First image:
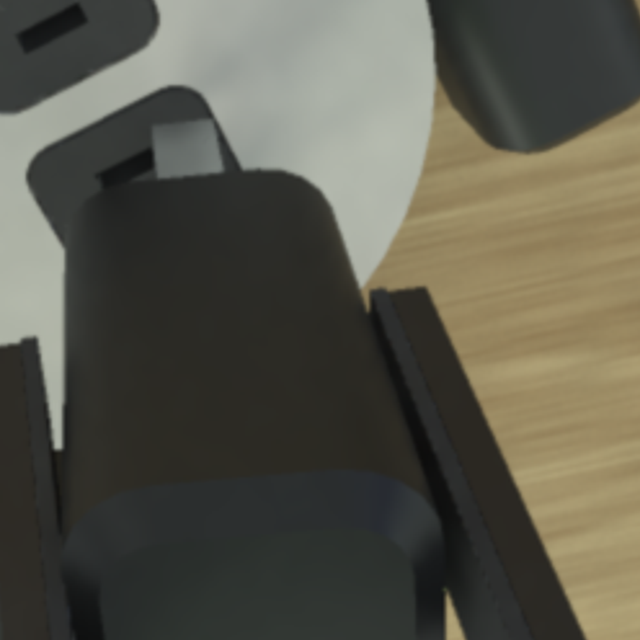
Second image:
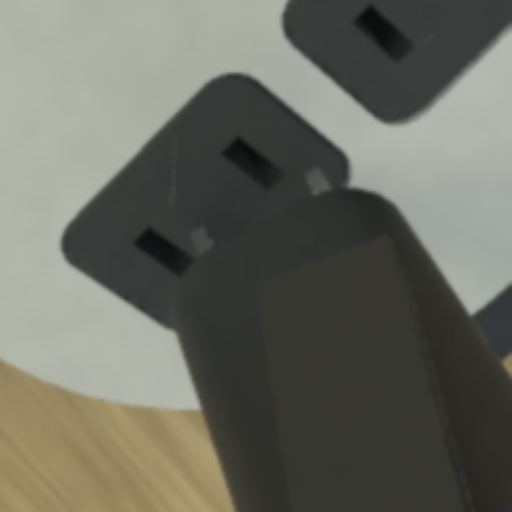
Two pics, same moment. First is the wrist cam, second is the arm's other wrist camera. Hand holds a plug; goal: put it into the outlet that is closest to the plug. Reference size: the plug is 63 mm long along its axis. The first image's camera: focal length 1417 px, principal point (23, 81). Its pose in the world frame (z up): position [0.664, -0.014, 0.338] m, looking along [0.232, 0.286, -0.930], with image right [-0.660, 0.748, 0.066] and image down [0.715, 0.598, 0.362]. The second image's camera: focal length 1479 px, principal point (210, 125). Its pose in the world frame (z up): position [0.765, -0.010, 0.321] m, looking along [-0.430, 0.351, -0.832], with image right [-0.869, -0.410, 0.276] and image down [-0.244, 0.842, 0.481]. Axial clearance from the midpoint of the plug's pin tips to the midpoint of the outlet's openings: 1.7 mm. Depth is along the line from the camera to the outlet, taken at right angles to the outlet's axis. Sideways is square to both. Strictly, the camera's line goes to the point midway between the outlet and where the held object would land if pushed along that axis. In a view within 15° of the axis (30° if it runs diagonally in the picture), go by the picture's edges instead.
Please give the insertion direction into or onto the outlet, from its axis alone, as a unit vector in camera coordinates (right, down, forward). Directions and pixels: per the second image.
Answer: [-0.28, -0.48, 0.83]
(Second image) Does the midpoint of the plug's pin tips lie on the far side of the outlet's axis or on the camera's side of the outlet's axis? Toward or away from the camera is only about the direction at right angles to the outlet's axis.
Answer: far side
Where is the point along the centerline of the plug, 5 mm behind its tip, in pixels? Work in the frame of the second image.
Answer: (278, 246)
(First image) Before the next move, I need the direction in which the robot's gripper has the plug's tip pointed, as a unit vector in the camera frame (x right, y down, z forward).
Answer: [0.03, -0.41, 0.91]
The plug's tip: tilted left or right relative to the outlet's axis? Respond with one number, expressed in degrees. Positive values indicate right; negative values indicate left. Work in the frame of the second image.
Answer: +2.1
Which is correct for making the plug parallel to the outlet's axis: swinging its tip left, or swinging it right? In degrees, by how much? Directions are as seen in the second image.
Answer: left, 2.1°
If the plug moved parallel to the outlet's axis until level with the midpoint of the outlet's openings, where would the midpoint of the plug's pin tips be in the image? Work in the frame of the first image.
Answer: (185, 174)
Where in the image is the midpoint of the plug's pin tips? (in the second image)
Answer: (265, 222)
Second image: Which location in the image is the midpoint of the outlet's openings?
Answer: (209, 208)
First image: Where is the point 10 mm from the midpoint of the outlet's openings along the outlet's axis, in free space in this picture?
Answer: (171, 260)
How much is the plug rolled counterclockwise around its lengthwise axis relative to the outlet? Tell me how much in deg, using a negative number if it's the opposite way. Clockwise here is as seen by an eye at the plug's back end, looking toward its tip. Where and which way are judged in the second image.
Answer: -20.0
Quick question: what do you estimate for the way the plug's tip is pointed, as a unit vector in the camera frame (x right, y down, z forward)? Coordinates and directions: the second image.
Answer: [-0.20, -0.42, 0.88]
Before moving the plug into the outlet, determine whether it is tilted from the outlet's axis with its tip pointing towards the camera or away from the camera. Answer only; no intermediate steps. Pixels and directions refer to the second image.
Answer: away
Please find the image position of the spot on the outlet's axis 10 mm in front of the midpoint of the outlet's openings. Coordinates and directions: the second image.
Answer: (238, 265)
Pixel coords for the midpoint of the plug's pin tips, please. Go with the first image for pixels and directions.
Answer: (187, 181)
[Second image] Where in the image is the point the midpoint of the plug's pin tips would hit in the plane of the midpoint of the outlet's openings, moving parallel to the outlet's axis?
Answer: (260, 213)
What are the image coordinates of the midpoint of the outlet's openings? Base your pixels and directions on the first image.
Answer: (155, 215)
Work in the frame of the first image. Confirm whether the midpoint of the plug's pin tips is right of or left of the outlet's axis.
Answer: right
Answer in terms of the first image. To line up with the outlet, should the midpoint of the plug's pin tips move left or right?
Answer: left
